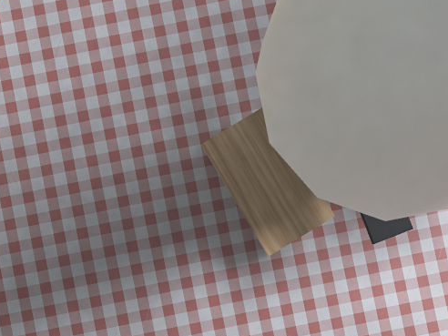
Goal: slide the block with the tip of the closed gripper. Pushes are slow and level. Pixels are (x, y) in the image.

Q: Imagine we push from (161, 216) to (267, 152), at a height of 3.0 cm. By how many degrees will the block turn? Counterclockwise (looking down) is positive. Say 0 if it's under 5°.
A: -32
